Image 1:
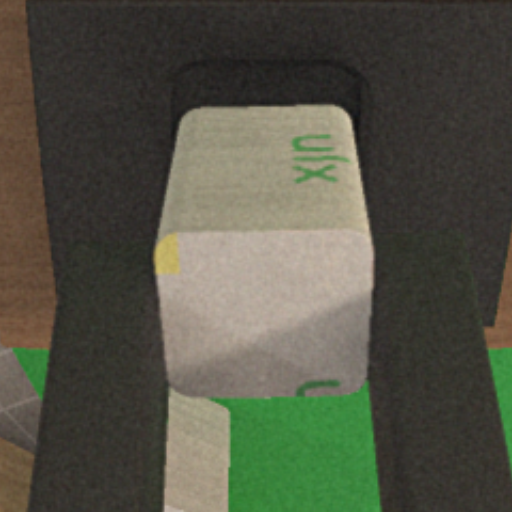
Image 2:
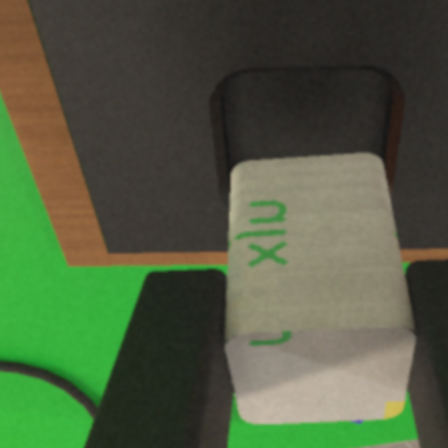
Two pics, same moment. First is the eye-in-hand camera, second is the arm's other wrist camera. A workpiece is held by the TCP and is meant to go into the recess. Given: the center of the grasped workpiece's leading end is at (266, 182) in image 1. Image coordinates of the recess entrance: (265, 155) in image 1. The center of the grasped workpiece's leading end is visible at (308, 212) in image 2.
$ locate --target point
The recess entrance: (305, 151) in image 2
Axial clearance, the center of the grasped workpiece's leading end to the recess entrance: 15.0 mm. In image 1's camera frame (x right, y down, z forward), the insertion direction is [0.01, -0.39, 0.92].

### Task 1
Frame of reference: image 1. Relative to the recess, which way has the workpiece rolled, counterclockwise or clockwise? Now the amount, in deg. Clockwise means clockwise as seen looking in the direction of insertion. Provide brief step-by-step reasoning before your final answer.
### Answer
Across its leading end, its midline runs from (183, 183) to (350, 180)
Matched to the recess, that would run from (183, 180) to (350, 183)
So it's rolled about 2° counterclockwise
=> Counterclockwise, 2°
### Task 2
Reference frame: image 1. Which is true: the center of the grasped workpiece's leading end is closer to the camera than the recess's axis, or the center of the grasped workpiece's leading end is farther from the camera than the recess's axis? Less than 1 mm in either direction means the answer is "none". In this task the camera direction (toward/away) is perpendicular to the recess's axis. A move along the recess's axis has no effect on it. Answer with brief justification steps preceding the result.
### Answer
Image 1: leading end at (266, 182), recess at (265, 155)
Image 2: leading end at (308, 212), recess at (305, 151)
Let g be the gap along the axis, d the offset away from image 1's camera, and s the offset to the right in image 1
s ≈ 0.0 mm
In image 1 it looks 4.5 mm out along the axis: 0.5 g + 0.86 d = 4.5
In image 2 it looks 11.7 mm out along the axis: 0.59 g - 0.81 d = 11.7
Solving: g = 15.0 mm, d = -3.5 mm
=> Closer
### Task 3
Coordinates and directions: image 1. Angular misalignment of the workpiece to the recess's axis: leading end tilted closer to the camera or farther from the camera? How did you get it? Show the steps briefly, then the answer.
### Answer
Leading end at (266, 182)
30 mm back along its center line: (265, 286)
If it were straight, that would be at (271, 294)
The difference has a component of 8.2 px closer to the camera
At about 5.59 px/mm, that's 8.2 / 5.59 = 1.5 mm
Its rear end leans asin(1.5 / 30) = 3° that way, so its leading end points farther from the camera
=> Farther
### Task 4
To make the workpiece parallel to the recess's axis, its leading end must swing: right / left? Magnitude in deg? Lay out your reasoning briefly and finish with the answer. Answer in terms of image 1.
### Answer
Leading end at (266, 182)
30 mm back along its center line: (265, 286)
If it were straight, that would be at (271, 294)
The difference has a component of 4.8 px left
At about 7.17 px/mm, that's 4.8 / 7.17 = 0.7 mm
Its rear end leans asin(0.7 / 30) = 1° that way, so its leading end points right
=> Left, 1°
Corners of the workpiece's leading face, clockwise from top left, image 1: (178, 108), (351, 104), (349, 250), (188, 253)
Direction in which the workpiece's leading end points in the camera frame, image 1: [0.03, -0.35, 0.94]
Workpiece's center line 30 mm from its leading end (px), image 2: (317, 339)
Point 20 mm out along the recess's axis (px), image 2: (308, 216)
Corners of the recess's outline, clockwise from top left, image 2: (216, 78), (398, 74), (380, 212), (230, 215)
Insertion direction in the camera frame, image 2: [0.02, -0.74, 0.67]
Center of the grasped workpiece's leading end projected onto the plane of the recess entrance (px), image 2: (306, 165)
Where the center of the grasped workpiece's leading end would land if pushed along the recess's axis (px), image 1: (265, 138)
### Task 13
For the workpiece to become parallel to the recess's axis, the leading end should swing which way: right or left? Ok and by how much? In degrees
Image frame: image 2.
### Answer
Right, 1°
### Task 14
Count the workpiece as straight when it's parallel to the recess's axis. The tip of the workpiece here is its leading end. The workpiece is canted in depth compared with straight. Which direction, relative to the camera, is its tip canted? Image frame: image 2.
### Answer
Toward the camera
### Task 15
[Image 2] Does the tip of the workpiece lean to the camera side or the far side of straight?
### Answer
It leans to the camera side, by 3°.
